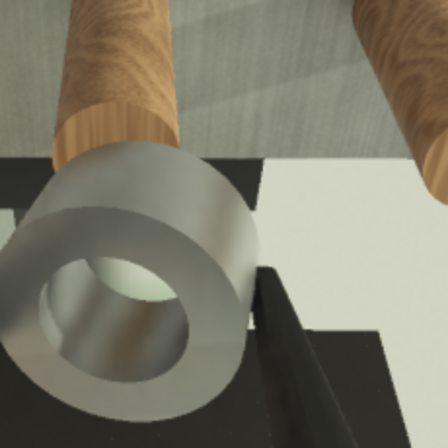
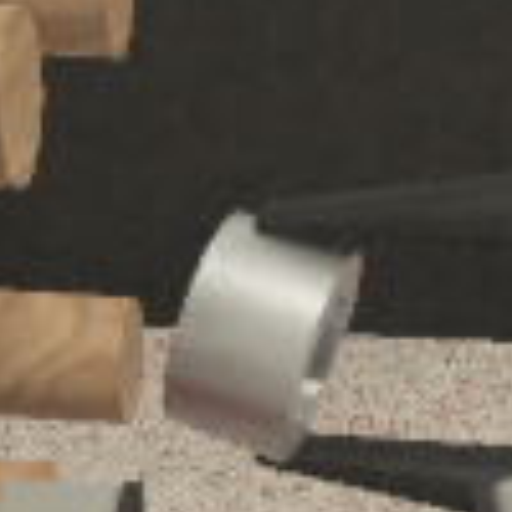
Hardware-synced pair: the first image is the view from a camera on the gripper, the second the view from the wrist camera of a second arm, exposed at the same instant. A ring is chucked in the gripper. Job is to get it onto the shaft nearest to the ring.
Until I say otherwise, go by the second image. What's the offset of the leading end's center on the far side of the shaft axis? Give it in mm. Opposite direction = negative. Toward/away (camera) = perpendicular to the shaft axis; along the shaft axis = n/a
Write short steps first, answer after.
The second image: leading end at (204, 316), shaft at (132, 362)
The first image: leading end at (144, 245), shaft at (115, 157)
Let g be the gap along the axis, d the offset away from the second image's camera, and s the offset downward in the second image
s ≈ -7.9 mm
In the second image it looks 11.4 mm out along the axis: 0.98 g + 0.19 d = 11.4
In the first image it looks 13.6 mm out along the axis: 0.58 g + 0.76 d - 0.3 s = 13.6
Solving: g = 10.3 mm, d = 6.9 mm
So: 6.9
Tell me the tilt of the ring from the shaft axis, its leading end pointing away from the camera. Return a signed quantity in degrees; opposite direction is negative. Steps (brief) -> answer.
If it were straight, the ring would be seen about 82° from end-on
It's seen about 78° from end-on
Its rear end leans 82 - 78 = 4° nearer to the camera, so its leading end points further from the camera
So: 4
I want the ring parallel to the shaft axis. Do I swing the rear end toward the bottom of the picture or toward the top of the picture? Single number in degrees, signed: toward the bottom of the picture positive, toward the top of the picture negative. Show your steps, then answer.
Leading end at (204, 316)
20 mm back along its center line: (319, 358)
If it were straight, that would be at (326, 324)
The difference has a component of 34.3 px toward the bottom of the picture
At about 6.25 px/mm, that's 34.3 / 6.25 = 5.5 mm
Its rear end leans asin(5.5 / 20) = 16° that way, so its leading end points toward the top of the picture
So: -16
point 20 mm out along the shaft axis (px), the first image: (113, 241)
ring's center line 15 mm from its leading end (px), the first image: (121, 300)
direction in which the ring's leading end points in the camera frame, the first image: [0.26, -0.53, 0.81]
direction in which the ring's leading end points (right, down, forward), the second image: [-0.93, -0.35, 0.11]
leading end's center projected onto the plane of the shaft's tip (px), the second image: (142, 313)
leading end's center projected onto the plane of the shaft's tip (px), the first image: (143, 204)
